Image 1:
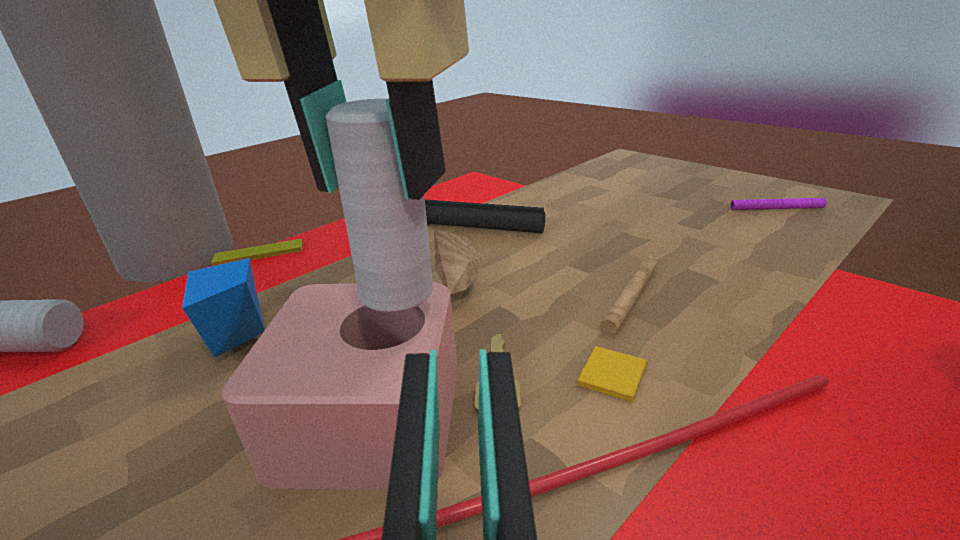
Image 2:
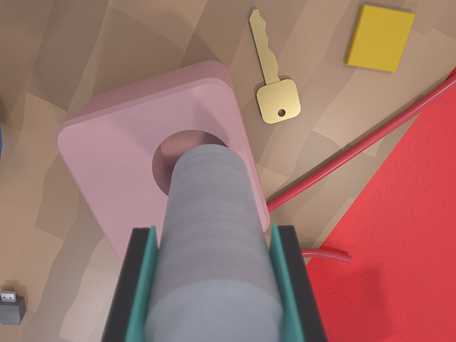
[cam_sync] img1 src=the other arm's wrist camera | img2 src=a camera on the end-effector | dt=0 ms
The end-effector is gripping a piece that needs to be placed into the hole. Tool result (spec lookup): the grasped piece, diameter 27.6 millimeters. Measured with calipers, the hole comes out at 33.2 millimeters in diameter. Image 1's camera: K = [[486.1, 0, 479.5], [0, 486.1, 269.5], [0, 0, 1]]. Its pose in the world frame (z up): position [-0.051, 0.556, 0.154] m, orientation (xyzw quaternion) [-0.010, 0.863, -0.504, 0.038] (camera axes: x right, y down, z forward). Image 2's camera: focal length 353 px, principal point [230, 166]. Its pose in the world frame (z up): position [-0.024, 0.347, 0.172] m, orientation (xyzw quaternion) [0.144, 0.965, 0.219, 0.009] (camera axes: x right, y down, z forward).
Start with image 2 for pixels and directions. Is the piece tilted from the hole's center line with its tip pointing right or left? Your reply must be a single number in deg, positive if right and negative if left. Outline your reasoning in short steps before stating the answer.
Tip at [210, 177]
50 mm back along its center line: [214, 271]
If it were straight, that would be at [209, 271]
The difference has a component of 4.6 px right
At about 4.19 px/mm, that's 4.6 / 4.19 = 1.1 mm
Its tail end leans asin(1.1 / 50) = 1° that way, so its tip points left
So: -1
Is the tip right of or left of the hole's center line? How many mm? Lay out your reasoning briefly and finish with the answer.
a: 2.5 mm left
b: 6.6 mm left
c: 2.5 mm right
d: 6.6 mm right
Tip at [210, 177], hole at [193, 169]
Gap along the axis ≈ 12.6 mm
Pushed straight in, it lands at [210, 162]
Its miss has a component of 16.6 px right
Scale that way ≈ 2.51 px/mm
Offset = 16.6 / 2.51 = 6.6 mm
So: d
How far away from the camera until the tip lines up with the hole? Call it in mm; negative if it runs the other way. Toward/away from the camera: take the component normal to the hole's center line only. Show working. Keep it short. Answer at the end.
Image 2: tip at [210, 177], hole at [193, 169]
Image 1: tip at [397, 294], hole at [382, 323]
Let g be the gap along the axis, d the offset away from image 2's camera, and s the offset to the right in image 2
s ≈ 6.6 mm
In image 2 it looks 2.3 mm out along the axis: 0.43 g + 0.9 d - 0.05 s = 2.3
In image 1 it looks 9.4 mm out along the axis: 0.83 g - 0.42 d - 0.36 s = 9.4
Solving: g = 12.6 mm, d = -3.1 mm
So: 3.1
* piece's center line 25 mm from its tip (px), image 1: [388, 235]
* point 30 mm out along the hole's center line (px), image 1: [370, 255]
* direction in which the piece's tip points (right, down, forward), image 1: [0.03, 0.87, 0.50]
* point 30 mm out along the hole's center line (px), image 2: [189, 208]
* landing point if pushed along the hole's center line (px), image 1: [401, 322]
